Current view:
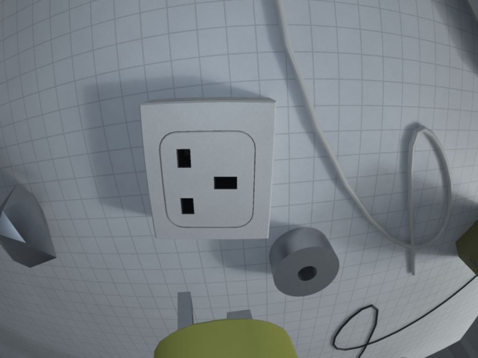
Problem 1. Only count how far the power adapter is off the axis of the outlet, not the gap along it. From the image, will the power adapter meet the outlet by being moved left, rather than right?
Yes
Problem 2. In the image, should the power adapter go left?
Yes
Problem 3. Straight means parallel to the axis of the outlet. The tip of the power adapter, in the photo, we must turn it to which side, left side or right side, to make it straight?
right
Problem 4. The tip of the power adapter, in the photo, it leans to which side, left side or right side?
left
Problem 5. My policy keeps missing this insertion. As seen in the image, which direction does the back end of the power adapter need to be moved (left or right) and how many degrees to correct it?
Left, 8 degrees
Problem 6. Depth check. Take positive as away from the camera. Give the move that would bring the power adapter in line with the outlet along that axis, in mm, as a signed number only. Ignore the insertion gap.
-30
